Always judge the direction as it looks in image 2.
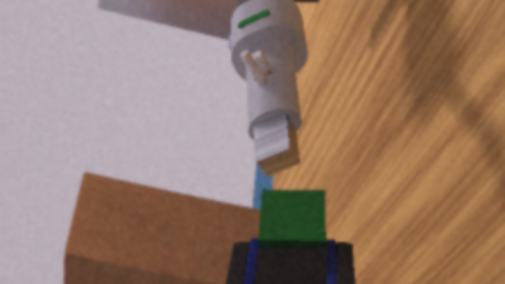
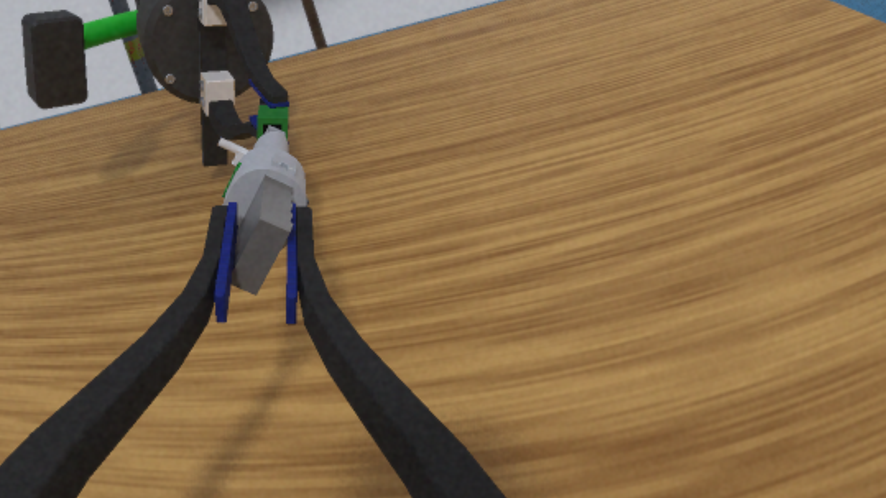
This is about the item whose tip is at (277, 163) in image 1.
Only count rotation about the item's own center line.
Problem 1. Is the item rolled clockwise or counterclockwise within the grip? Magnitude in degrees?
Clockwise, 25 degrees
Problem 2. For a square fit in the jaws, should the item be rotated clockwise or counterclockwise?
Counterclockwise
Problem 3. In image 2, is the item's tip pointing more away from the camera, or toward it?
Away
